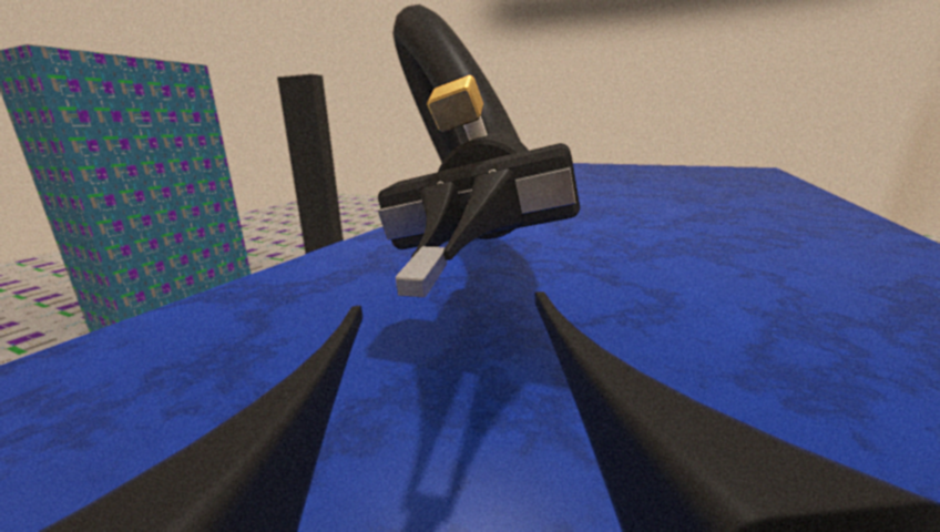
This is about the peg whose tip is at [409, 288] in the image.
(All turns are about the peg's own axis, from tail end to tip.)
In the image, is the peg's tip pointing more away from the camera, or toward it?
toward
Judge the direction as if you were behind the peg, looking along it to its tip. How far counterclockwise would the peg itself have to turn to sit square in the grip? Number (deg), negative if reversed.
-13
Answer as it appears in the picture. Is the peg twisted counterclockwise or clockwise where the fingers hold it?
clockwise
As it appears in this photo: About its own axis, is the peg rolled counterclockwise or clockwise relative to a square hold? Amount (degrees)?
13° clockwise
